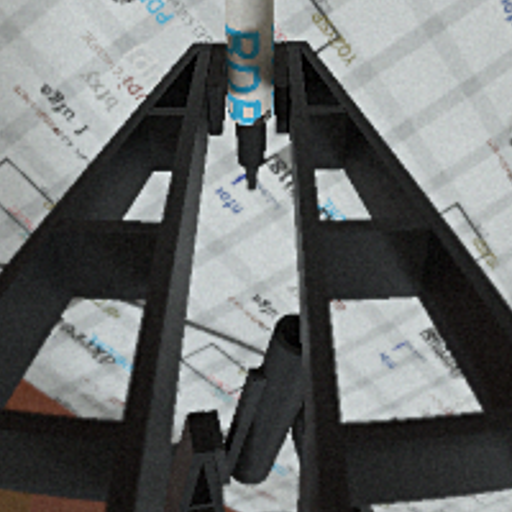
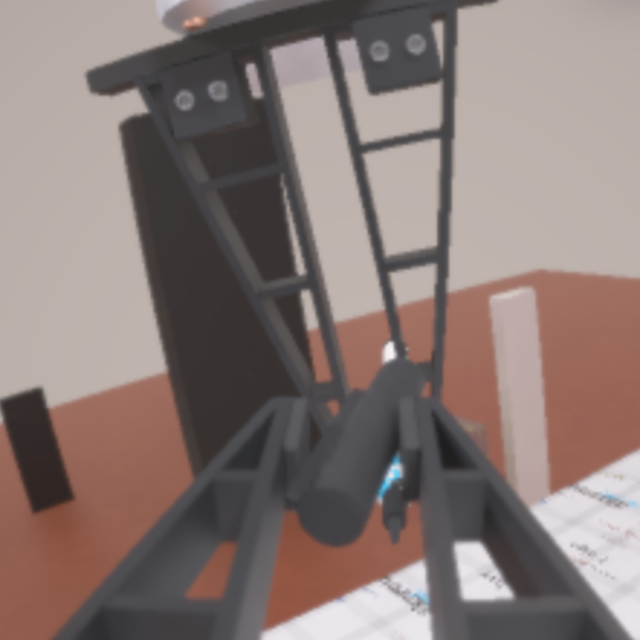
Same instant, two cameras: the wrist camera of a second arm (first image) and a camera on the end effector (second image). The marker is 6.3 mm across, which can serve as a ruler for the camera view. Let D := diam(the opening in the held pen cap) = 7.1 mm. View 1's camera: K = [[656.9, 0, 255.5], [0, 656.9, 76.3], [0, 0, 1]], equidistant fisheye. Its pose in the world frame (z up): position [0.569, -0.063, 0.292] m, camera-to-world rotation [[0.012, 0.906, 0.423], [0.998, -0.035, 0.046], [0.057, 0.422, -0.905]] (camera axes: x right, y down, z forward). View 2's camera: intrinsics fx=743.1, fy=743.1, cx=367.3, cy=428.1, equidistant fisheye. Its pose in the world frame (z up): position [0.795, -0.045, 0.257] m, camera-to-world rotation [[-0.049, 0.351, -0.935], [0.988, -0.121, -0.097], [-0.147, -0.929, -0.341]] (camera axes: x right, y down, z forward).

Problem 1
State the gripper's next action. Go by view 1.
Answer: Tilt the held pen cap's rear end 11 degrees to the right and 2 degrees further from the camera, pivoting on its leading end. Shift the held pen cap 10 mm to the left and 38 mm further from the camera. Then push it straight on.

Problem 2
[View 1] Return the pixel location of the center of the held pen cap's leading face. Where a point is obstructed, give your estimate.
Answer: (302,333)

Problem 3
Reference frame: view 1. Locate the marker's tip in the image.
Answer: (251,188)

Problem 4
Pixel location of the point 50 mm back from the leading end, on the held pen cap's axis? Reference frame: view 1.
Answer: (249,465)

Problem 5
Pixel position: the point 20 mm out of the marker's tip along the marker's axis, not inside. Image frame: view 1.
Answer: (252,253)

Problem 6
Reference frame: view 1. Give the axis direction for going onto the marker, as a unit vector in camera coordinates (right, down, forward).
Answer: [-0.01, -0.86, -0.51]

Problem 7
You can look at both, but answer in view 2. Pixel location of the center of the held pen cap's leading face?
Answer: (401,380)

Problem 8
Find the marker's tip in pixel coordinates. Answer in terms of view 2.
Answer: (394,540)

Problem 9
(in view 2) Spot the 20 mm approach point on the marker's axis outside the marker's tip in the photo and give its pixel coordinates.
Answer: (394,596)

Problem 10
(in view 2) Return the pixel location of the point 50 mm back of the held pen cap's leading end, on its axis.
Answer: (332,514)

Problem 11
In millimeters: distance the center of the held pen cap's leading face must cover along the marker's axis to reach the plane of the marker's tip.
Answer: 1 mm

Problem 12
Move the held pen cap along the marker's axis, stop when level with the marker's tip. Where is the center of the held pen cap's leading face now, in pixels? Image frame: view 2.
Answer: (401,378)

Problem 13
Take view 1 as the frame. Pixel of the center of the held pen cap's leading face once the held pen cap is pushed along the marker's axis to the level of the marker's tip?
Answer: (302,329)

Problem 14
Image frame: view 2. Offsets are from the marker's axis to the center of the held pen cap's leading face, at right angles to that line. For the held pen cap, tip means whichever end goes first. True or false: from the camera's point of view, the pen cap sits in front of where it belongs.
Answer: True
